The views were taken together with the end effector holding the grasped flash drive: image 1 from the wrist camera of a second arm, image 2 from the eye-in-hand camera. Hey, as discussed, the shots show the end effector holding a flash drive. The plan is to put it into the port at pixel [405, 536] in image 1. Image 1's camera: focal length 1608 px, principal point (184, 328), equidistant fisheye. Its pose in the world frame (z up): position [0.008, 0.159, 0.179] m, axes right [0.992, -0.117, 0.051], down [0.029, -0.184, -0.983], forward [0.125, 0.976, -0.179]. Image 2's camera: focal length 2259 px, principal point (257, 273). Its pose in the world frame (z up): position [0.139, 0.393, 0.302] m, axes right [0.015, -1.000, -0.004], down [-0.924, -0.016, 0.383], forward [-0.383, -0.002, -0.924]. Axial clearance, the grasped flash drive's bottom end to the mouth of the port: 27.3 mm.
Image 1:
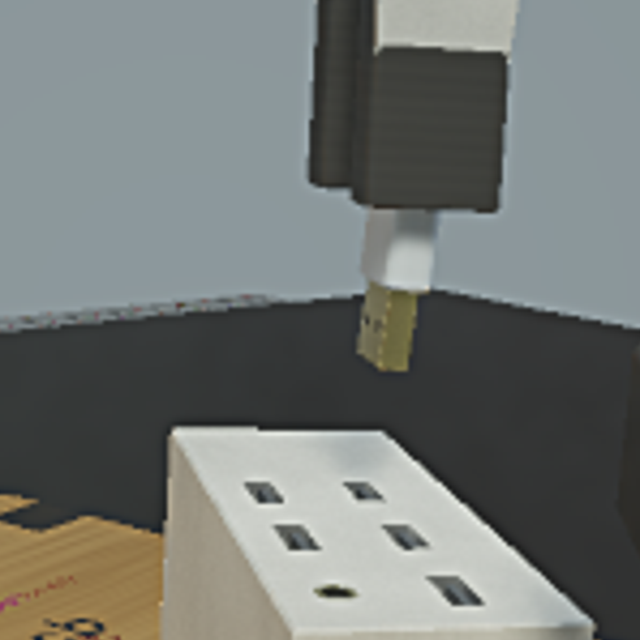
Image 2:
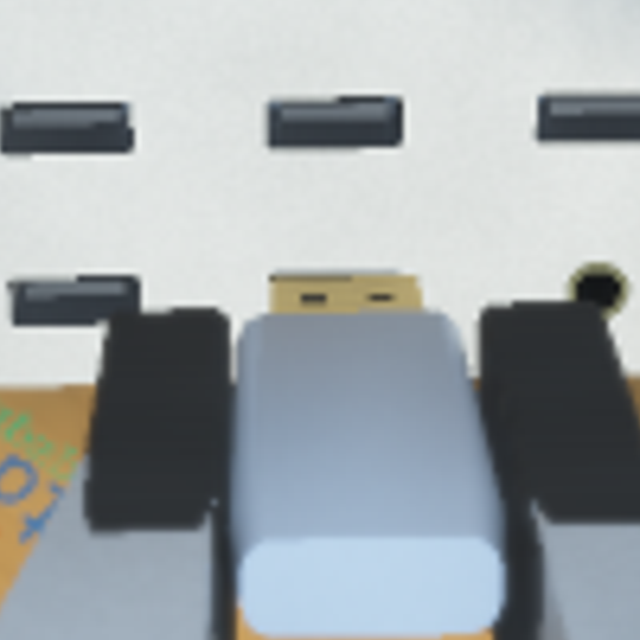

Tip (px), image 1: (381, 361)
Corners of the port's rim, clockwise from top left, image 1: (378, 524), (409, 524), (432, 549), (401, 549)
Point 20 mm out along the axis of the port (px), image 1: (416, 410)
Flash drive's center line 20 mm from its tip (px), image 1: (400, 229)
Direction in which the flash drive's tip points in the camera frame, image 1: [-0.12, 0.98, 0.17]
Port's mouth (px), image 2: (334, 123)
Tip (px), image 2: (344, 302)
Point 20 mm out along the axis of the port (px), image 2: (340, 201)
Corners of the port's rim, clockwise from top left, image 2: (265, 99), (402, 96), (402, 147), (266, 150)
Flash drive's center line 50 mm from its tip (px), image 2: (369, 573)
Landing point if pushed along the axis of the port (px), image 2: (335, 185)
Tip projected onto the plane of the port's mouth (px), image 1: (367, 537)
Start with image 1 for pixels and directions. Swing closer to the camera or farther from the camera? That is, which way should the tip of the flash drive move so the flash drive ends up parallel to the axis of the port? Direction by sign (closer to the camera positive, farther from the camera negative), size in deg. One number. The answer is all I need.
-1
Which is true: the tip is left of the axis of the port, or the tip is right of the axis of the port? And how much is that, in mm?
Left, 6 mm
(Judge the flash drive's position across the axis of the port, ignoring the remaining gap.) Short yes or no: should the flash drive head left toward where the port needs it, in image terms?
No
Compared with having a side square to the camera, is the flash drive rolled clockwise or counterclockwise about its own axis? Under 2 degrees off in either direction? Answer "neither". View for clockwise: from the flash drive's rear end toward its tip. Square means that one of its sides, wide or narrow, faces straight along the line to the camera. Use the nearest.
Counterclockwise
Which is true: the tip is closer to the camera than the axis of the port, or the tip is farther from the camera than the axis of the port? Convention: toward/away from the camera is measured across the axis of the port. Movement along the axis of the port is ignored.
Closer
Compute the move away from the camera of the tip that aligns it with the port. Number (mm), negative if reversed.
2
